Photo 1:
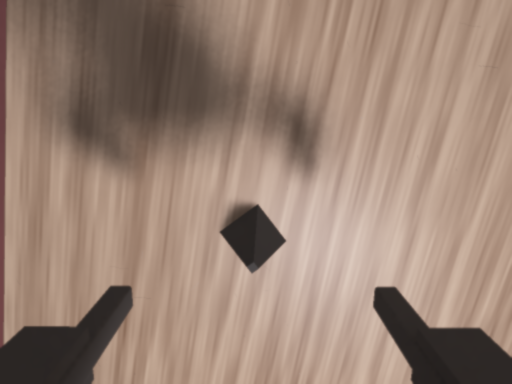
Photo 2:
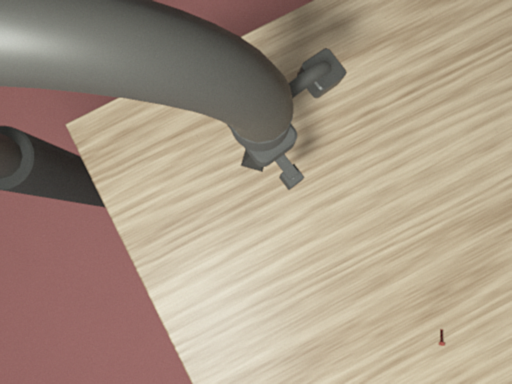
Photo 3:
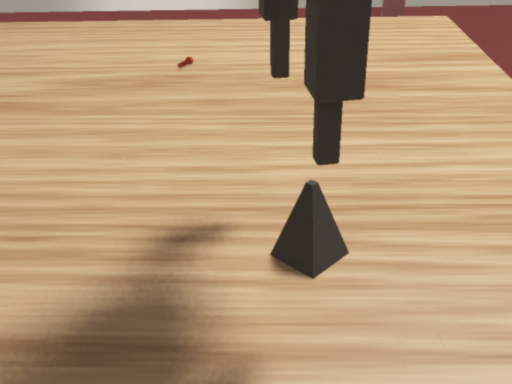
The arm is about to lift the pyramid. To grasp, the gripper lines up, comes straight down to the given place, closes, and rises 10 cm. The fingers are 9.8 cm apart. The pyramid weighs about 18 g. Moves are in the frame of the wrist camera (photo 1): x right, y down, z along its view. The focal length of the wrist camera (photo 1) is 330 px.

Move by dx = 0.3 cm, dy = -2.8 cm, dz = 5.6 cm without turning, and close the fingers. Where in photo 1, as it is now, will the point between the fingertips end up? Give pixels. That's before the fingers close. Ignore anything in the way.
(258, 216)

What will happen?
The fingers miss it, and close on air.

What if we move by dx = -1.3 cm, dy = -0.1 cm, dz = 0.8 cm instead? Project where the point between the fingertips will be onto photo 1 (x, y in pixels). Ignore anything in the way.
(222, 288)

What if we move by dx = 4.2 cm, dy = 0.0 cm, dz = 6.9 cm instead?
(322, 261)
